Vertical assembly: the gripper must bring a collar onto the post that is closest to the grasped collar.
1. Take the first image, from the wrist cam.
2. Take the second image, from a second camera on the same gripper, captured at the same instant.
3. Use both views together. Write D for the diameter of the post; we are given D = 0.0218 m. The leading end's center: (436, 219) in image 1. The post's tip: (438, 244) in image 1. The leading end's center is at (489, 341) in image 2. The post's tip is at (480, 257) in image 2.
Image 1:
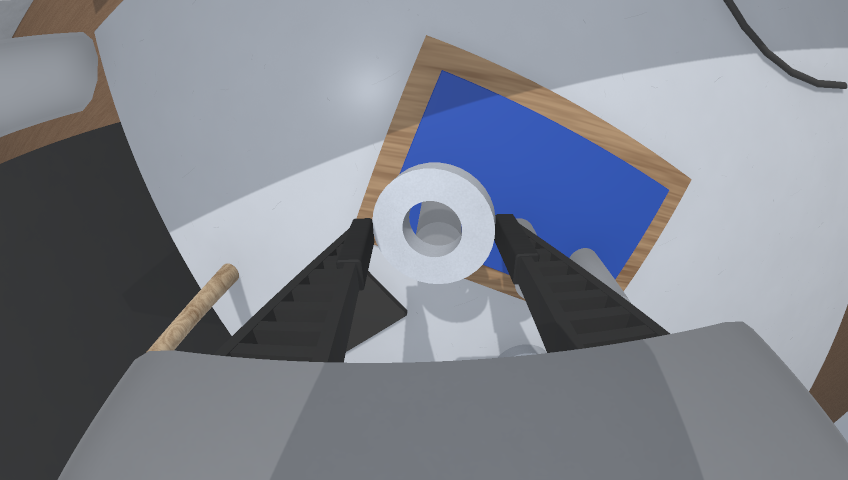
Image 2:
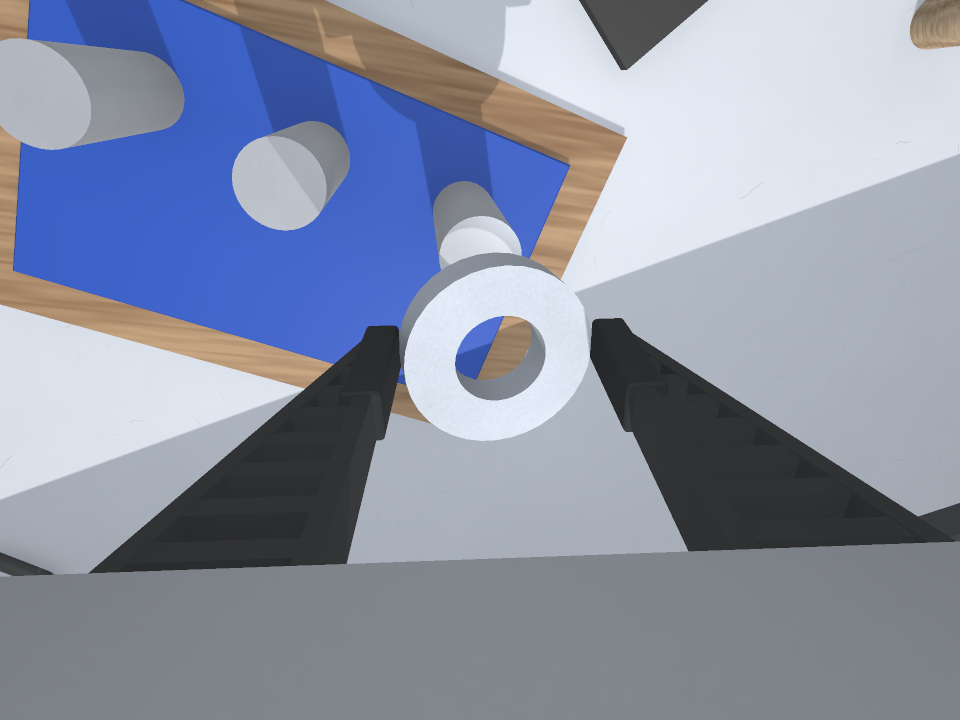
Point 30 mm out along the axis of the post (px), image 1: (437, 279)
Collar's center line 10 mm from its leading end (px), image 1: (432, 229)
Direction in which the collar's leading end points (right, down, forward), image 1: [0.20, -0.41, 0.89]
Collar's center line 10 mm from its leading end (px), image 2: (500, 358)
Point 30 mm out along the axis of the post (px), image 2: (495, 296)
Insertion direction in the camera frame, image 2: [-0.10, -0.44, 0.89]
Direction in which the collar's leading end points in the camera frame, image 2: [-0.25, -0.44, 0.86]
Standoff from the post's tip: 14 mm
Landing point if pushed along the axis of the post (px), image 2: (483, 320)
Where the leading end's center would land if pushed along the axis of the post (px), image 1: (437, 207)

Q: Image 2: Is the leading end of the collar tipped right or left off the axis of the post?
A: Left

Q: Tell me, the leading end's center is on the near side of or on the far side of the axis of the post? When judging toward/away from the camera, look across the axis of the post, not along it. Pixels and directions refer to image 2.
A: Far side

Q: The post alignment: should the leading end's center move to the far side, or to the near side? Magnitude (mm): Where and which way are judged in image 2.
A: Near side, 17 mm

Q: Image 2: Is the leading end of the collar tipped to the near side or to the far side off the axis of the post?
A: Near side
